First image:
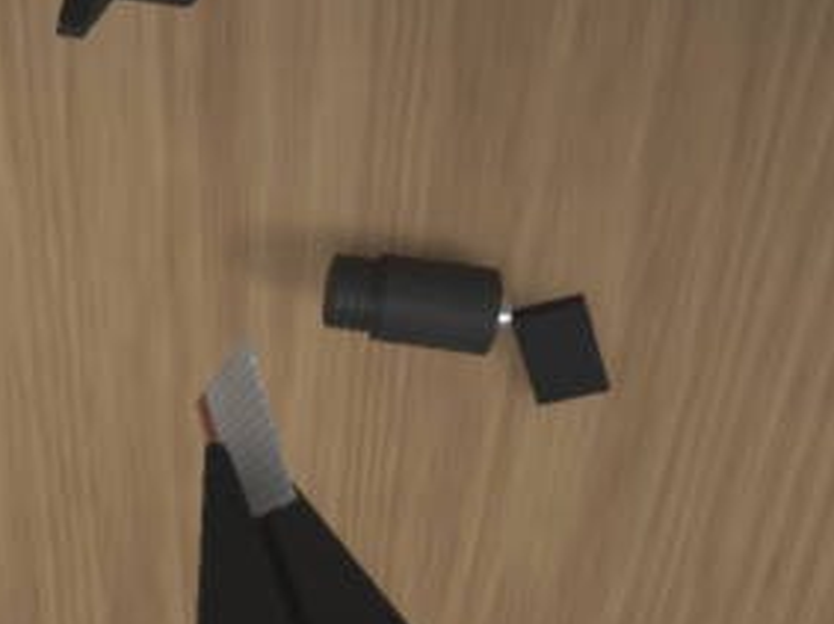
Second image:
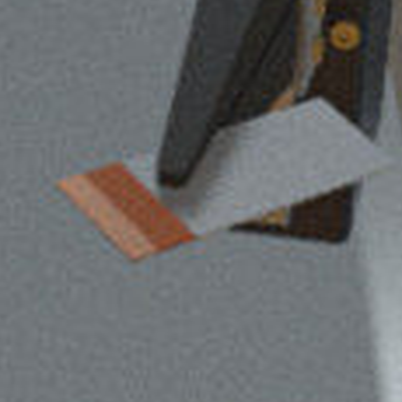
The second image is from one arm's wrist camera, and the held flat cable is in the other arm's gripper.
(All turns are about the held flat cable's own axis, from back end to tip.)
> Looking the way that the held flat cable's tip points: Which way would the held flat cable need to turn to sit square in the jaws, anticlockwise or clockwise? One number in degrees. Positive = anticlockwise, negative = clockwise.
-12
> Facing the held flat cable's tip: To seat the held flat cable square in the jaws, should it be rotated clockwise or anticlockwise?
Anticlockwise
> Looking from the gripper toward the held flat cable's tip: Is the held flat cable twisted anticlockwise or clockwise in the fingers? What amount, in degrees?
Anticlockwise, 12°
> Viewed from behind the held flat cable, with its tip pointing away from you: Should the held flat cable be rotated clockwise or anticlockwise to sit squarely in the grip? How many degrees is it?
Clockwise, 12°
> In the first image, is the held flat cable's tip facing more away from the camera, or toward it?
Away
